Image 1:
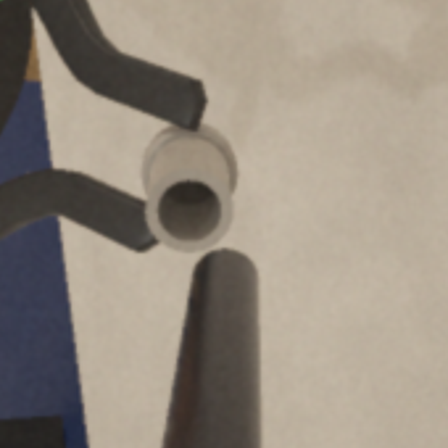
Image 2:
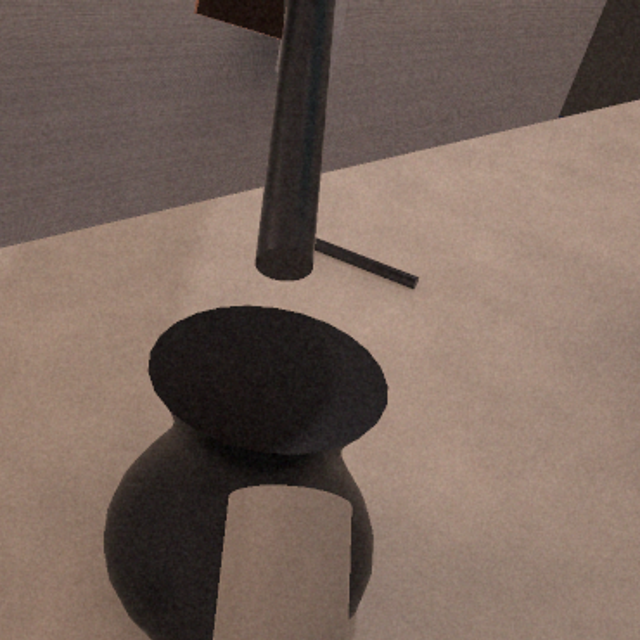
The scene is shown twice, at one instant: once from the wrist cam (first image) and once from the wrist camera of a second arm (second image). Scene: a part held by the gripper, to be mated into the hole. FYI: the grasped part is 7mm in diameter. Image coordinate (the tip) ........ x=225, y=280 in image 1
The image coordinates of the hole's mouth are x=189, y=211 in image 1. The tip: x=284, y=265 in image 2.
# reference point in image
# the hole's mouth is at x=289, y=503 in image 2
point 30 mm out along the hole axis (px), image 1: x=189, y=296
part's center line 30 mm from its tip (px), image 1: x=213, y=428
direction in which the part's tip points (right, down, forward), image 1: [0.08, -0.28, 0.96]
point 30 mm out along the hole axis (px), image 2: x=307, y=248
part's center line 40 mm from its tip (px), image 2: x=308, y=21
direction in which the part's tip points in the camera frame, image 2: [-0.10, 0.93, -0.34]
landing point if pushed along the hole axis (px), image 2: x=262, y=509
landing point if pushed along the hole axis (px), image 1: x=217, y=199
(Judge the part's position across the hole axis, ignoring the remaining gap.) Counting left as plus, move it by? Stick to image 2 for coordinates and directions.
-2.6 mm
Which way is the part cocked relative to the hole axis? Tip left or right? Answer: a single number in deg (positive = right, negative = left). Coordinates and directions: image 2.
-1
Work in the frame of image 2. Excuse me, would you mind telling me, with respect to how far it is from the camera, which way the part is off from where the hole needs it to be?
Too far from the camera
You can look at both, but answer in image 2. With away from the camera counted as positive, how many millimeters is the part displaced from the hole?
3.0 mm
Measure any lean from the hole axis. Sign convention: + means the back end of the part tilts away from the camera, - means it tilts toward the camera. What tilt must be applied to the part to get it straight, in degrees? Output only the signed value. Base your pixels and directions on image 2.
+4
